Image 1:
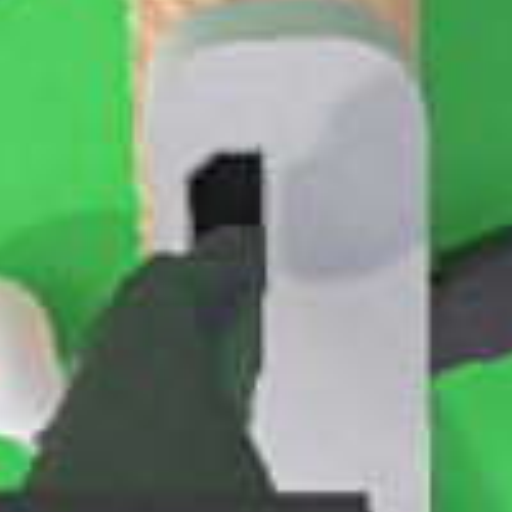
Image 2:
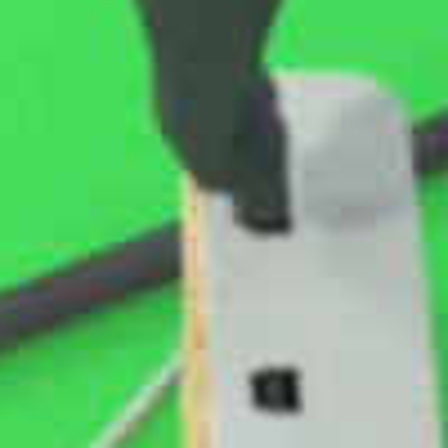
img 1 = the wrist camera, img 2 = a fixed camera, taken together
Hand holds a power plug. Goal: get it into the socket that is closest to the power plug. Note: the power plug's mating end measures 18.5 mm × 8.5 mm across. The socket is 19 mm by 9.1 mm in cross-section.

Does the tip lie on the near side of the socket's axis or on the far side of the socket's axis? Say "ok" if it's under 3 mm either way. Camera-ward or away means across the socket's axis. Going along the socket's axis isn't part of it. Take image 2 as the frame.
Near side

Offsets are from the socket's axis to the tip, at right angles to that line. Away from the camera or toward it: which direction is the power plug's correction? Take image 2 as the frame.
Away from the camera.

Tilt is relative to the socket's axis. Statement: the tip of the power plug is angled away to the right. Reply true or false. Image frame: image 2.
true

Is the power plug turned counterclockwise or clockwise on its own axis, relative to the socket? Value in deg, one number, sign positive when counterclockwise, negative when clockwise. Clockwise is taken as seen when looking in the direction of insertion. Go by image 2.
-3
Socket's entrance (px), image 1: (227, 224)
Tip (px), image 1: (230, 294)
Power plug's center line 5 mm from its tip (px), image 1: (216, 314)
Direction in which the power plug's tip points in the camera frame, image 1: [0.37, -0.25, 0.90]
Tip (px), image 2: (263, 176)
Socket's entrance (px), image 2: (262, 188)
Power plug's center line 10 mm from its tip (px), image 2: (241, 142)
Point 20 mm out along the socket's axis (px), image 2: (265, 117)
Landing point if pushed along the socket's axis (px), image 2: (262, 210)
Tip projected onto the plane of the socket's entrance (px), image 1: (227, 256)

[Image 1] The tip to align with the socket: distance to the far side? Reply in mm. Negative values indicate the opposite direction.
-4.4
